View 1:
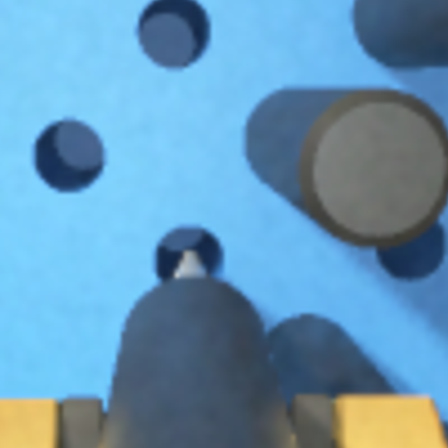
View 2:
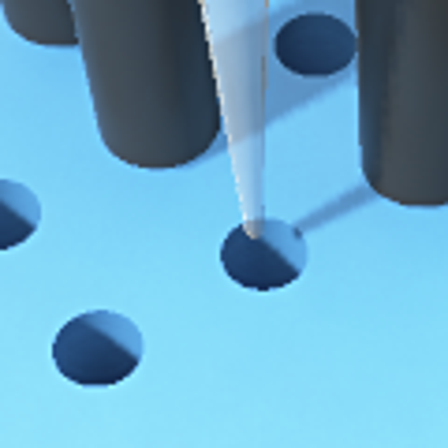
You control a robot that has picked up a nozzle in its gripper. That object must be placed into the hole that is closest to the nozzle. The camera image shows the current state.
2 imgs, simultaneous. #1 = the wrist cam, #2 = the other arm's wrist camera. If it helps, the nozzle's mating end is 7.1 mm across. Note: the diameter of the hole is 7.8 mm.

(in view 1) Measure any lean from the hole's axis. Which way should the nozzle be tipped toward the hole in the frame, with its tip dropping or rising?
dropping
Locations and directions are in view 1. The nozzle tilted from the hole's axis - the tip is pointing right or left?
right
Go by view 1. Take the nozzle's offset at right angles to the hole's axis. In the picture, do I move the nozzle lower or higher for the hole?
Move it lower in the picture.
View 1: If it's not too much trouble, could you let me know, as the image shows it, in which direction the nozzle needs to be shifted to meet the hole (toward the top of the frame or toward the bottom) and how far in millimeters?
Toward the bottom of the frame, 0.7 mm
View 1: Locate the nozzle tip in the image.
[190, 257]
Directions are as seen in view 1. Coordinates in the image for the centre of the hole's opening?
[189, 261]
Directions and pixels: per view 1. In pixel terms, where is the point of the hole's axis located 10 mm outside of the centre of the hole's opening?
[192, 272]
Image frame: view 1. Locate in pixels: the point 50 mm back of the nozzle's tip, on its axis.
[193, 347]
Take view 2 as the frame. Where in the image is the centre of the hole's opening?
[264, 253]
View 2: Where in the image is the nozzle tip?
[254, 232]
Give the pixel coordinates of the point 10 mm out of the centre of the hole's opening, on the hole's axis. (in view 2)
[256, 185]
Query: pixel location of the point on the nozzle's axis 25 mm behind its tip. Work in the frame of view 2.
[238, 47]
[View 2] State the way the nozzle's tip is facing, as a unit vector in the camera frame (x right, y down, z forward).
[-0.07, 0.42, 0.90]
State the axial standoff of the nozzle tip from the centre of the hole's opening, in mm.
2.9 mm
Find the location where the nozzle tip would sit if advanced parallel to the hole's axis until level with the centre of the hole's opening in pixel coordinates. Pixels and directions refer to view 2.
[256, 252]
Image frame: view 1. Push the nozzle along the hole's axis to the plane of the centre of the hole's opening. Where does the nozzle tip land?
[189, 254]
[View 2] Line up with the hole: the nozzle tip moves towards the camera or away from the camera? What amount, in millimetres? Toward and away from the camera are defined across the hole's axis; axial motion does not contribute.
towards, 0.3 mm
